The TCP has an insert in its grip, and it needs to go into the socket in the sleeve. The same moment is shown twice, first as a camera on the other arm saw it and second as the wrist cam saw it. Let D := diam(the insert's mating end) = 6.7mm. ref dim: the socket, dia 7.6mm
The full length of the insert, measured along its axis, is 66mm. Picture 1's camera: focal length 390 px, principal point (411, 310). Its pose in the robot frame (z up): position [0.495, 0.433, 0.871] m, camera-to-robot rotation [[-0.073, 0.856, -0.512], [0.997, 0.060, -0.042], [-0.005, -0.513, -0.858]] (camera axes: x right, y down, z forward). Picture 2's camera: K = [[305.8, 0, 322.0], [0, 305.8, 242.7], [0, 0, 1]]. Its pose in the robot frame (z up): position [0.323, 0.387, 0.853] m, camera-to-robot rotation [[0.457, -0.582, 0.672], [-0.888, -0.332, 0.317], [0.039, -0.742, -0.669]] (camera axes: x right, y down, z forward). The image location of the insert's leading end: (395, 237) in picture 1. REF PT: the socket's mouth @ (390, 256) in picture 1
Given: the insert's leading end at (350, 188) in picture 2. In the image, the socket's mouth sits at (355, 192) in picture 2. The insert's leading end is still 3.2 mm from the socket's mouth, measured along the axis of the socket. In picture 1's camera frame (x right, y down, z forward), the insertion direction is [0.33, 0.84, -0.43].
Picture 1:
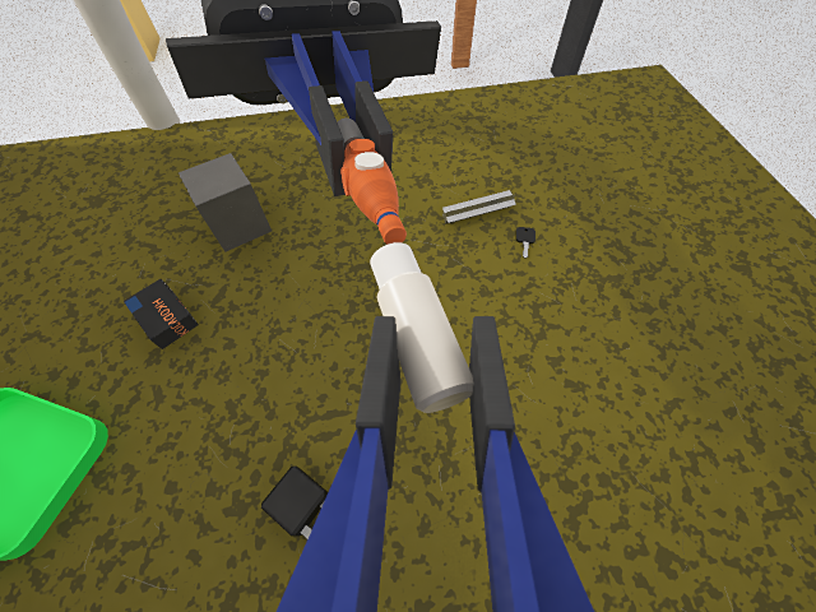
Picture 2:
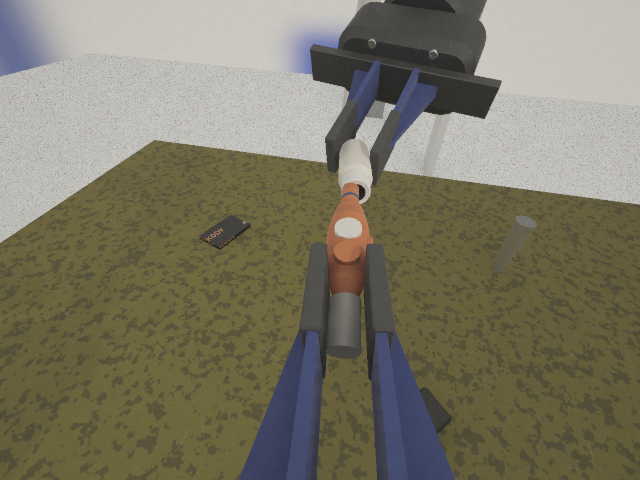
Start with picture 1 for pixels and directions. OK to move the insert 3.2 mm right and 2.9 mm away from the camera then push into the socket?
No. That move goes the wrong way. Swing the insert's tail end 12° towards the camera, pivoting on its tip. Shift the insert 3.2 mm left and 2.9 mm away from the camera. Then slide it straight in.
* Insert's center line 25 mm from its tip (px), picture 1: (373, 188)
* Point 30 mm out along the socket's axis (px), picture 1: (361, 181)
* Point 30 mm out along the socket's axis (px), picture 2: (358, 236)
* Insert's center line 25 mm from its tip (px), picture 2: (348, 235)
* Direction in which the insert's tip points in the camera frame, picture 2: [0.09, -0.77, 0.64]
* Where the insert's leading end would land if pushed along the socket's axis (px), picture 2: (350, 184)
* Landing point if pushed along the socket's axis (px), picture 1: (399, 246)
